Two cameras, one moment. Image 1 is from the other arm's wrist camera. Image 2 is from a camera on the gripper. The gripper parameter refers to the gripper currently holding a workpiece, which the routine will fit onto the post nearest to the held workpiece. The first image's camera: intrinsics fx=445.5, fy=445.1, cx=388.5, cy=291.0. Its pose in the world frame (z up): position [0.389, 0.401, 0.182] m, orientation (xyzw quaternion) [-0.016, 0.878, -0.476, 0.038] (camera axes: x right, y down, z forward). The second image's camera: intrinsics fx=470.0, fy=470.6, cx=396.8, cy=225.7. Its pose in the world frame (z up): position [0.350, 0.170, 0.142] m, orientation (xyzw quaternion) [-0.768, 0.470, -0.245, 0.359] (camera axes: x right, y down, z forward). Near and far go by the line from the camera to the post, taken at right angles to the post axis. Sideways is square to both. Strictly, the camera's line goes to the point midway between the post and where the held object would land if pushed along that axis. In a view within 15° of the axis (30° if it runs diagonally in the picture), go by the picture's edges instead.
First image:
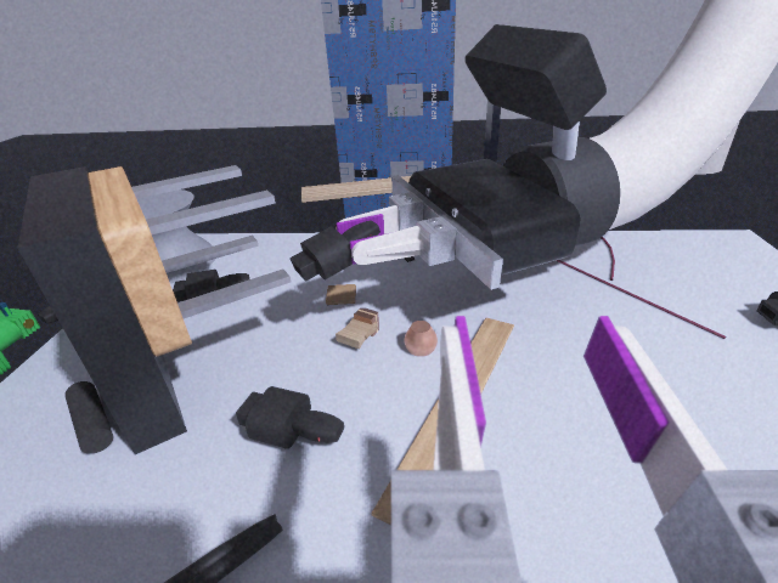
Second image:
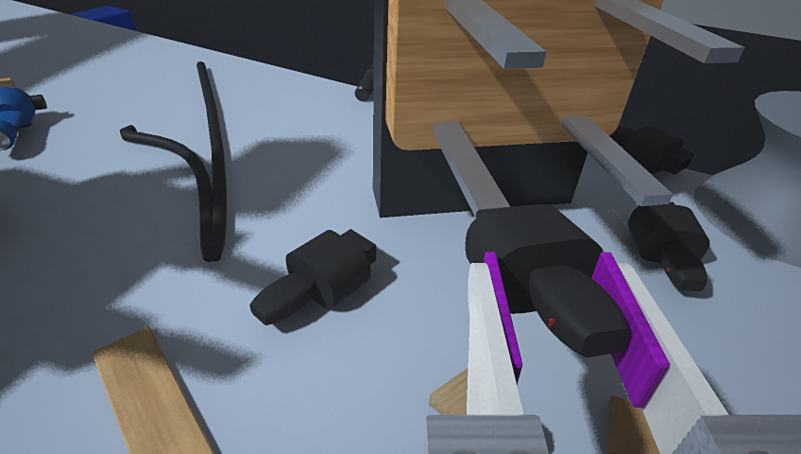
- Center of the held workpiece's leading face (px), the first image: (297, 269)
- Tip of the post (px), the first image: (287, 275)
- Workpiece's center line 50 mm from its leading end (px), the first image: (370, 229)
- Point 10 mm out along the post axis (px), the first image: (303, 269)
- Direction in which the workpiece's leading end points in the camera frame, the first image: [-0.81, 0.50, -0.30]
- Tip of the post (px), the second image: (493, 213)
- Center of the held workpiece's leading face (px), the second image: (500, 222)
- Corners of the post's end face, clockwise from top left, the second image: (478, 209), (510, 206), (508, 217), (476, 219)
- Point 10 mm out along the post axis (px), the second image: (504, 234)
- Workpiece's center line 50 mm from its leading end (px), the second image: (595, 330)
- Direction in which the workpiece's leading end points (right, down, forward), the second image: [-0.18, -0.44, 0.88]
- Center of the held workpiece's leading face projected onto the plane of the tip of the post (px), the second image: (493, 209)
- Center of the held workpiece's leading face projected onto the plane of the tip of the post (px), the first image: (286, 273)
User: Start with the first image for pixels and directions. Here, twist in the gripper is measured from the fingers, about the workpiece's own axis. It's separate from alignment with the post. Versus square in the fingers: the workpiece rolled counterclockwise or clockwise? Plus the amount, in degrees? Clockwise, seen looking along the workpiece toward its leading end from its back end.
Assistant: Counterclockwise, 2°
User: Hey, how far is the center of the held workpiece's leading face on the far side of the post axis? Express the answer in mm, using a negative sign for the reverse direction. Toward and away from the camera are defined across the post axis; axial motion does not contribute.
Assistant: -1
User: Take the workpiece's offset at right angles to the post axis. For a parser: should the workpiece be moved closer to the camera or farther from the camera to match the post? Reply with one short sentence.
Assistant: It should be moved farther from the camera.
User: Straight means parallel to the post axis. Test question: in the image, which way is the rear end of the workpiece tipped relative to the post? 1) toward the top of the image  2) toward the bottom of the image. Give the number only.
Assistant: 1
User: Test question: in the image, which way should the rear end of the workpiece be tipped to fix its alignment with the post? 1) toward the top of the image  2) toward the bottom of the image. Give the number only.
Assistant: 2
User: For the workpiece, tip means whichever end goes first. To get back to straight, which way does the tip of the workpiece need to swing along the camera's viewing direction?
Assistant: Toward the camera
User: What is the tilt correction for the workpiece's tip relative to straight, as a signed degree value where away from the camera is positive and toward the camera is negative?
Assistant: -6°
